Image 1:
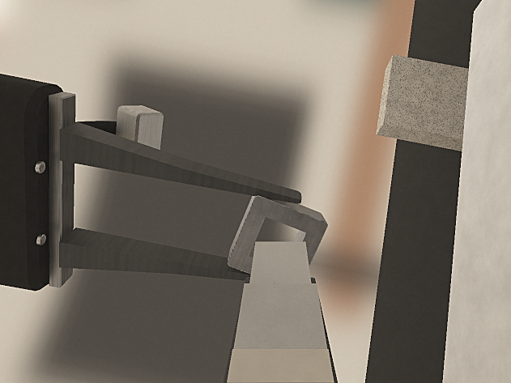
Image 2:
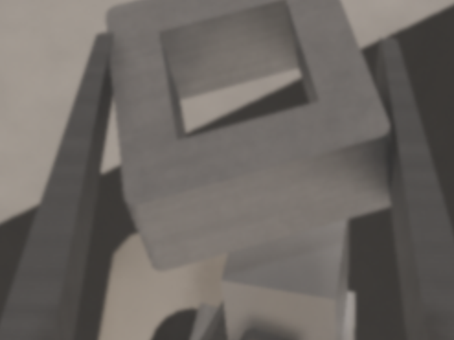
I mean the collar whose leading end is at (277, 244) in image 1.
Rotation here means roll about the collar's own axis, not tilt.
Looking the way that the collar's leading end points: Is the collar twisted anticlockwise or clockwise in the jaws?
Anticlockwise
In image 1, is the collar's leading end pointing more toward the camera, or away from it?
Toward
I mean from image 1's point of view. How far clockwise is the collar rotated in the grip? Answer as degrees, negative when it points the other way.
12
